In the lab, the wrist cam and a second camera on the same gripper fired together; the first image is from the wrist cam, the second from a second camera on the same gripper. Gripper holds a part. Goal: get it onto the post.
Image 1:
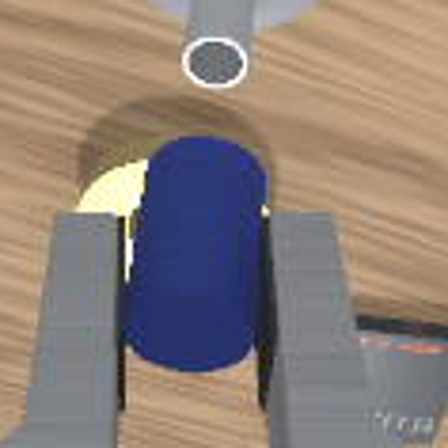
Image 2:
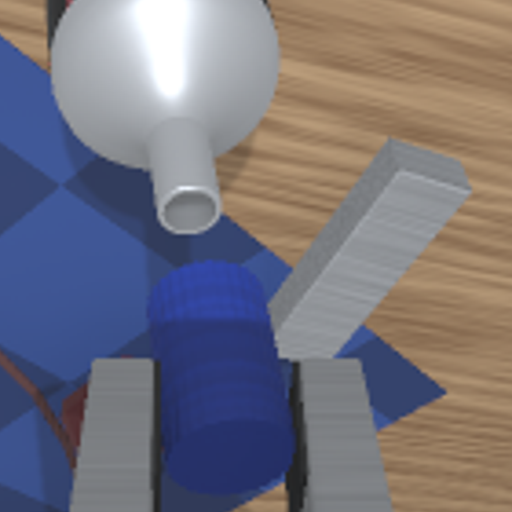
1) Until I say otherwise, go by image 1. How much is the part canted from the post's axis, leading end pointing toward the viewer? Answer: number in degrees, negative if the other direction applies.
1
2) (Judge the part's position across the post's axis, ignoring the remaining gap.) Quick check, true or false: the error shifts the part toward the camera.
False
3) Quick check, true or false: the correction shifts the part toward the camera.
True
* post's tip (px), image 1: (215, 63)
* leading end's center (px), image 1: (205, 179)
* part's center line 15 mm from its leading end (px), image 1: (195, 261)
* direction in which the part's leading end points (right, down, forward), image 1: [0.11, -0.79, 0.61]
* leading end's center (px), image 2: (205, 303)
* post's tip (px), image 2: (190, 211)
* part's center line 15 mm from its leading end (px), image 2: (219, 385)
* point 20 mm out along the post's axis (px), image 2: (206, 307)
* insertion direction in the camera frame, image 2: [-0.11, -0.81, 0.57]
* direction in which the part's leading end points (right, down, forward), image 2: [-0.11, -0.80, 0.58]
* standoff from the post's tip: 21.8 mm
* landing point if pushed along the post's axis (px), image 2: (187, 198)
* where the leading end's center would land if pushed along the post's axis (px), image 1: (216, 77)
